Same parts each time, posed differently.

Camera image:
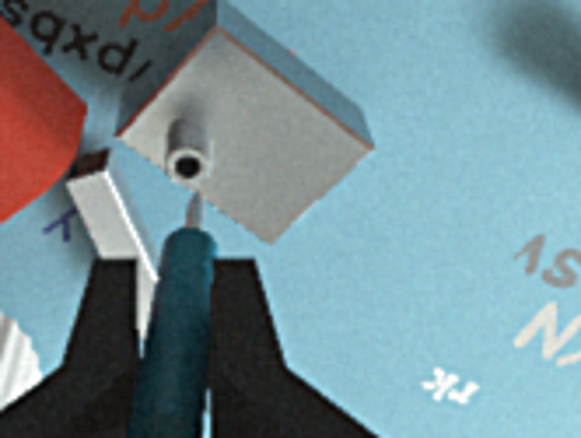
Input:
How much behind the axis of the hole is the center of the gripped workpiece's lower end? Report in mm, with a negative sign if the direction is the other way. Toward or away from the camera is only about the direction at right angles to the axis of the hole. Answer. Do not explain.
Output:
-2.1

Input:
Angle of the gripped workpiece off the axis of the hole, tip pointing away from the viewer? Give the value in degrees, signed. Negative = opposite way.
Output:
1.3

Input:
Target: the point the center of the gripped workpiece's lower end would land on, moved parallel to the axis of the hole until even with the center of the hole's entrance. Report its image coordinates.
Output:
x=198, y=157

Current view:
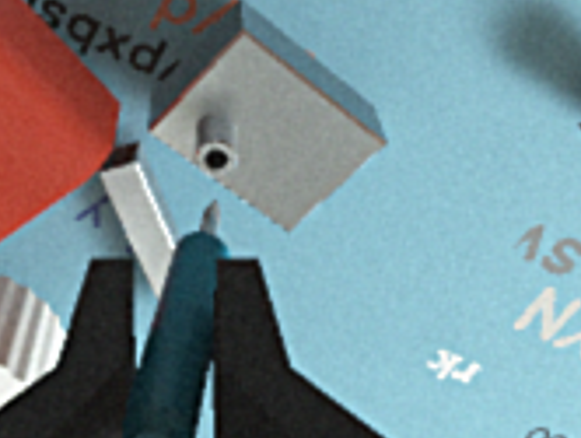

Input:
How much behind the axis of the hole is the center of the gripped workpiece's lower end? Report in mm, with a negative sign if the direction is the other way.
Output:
-6.7

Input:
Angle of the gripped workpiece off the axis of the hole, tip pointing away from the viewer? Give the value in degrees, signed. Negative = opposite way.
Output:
4.9

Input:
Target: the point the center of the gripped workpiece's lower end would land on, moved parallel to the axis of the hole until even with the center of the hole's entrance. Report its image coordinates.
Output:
x=214, y=131

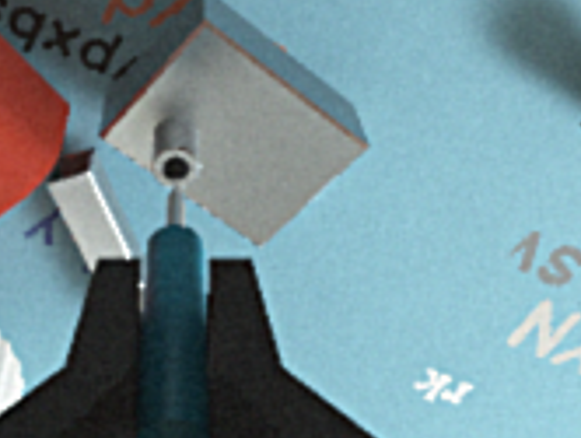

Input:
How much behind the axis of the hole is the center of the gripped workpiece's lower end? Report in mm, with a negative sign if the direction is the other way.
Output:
0.0

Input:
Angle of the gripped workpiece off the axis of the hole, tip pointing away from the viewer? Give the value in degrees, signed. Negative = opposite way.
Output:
0.0

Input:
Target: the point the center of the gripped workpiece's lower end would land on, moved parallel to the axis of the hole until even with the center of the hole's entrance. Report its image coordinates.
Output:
x=175, y=168

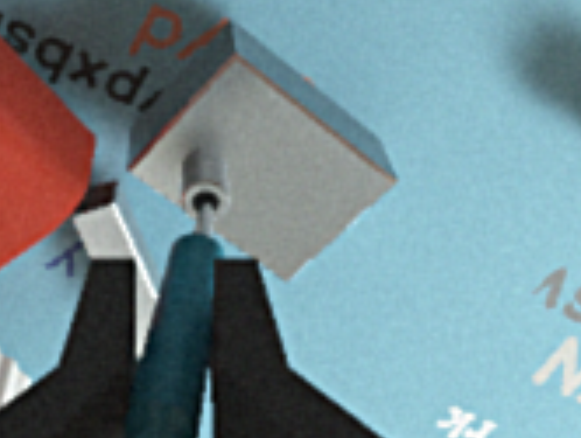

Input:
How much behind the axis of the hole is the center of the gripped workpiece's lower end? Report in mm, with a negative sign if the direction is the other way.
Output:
-1.3

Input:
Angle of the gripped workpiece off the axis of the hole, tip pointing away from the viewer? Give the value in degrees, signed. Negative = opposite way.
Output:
4.5

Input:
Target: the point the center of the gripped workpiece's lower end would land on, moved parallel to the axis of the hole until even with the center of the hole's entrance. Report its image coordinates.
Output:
x=208, y=196

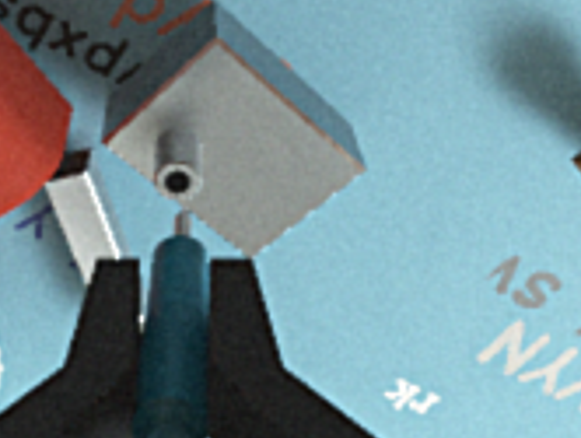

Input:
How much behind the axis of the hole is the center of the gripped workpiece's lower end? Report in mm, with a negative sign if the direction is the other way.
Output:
1.2

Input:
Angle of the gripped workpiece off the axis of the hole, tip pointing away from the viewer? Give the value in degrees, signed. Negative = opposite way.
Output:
9.7

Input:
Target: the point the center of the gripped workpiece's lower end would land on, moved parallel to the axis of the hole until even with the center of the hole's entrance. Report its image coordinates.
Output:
x=183, y=187

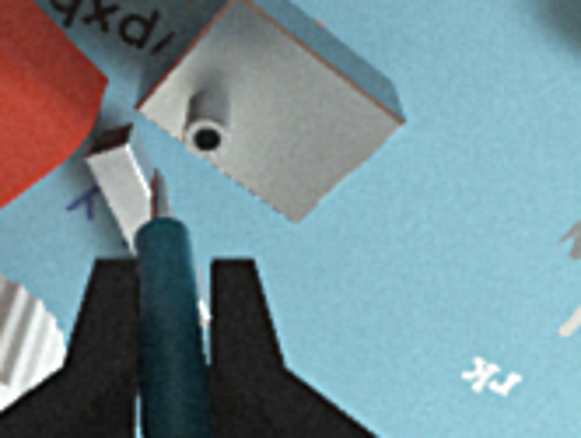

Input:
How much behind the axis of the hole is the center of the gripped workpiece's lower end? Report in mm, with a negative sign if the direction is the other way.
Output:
1.7

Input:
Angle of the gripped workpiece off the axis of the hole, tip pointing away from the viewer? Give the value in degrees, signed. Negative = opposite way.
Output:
-4.9

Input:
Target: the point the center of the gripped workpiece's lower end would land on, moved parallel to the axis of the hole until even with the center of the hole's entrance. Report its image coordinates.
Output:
x=162, y=141

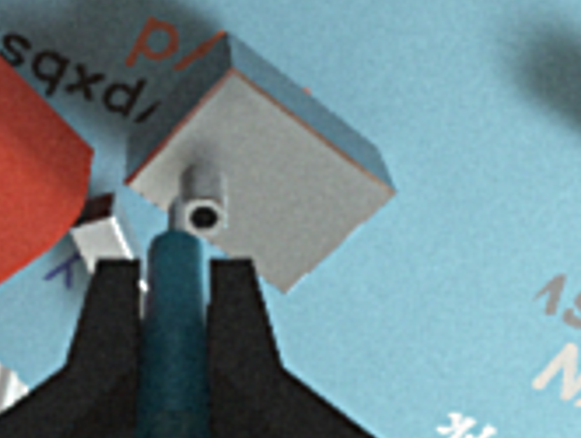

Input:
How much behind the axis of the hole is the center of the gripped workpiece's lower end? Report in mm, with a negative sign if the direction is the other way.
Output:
-4.8

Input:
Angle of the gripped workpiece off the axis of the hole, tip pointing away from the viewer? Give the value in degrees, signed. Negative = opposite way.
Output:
2.4

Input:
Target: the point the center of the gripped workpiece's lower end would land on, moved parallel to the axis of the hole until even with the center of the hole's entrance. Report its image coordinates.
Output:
x=176, y=195

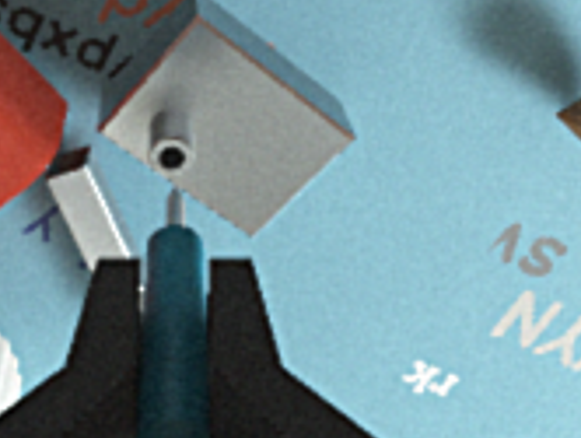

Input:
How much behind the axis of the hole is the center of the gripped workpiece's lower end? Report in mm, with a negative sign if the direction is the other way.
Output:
-1.4

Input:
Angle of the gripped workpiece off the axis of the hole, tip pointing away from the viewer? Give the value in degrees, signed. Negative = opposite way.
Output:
-1.7

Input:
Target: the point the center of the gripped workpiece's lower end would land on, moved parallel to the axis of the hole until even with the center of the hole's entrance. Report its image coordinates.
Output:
x=174, y=151
